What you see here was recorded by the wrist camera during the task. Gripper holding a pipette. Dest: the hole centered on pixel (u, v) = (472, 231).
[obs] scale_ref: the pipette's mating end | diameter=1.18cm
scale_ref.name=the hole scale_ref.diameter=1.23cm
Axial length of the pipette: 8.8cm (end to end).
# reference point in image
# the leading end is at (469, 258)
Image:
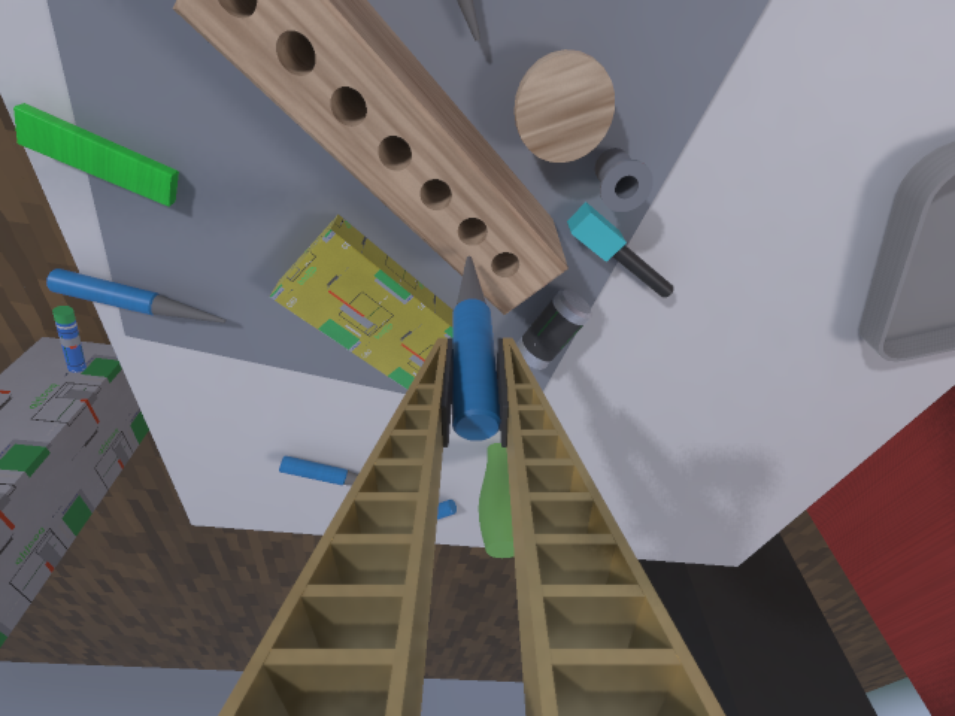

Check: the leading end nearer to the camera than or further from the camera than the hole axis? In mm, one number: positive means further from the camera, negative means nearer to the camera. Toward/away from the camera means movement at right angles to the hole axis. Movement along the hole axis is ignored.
+8.8
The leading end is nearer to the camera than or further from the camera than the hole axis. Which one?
further
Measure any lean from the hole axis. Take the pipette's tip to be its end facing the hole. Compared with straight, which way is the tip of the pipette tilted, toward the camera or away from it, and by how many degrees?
Toward the camera, 2°
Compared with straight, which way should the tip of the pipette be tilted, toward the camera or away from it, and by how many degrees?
Away from the camera, 2°
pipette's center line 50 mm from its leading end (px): (472, 337)
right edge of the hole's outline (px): (487, 232)
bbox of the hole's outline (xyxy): [457, 217, 487, 245]
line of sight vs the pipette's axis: 31 degrees
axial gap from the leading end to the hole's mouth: 6.1 mm
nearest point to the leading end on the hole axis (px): (472, 238)
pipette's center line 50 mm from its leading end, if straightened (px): (468, 333)
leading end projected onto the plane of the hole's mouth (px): (469, 251)
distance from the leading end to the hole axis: 8.9 mm
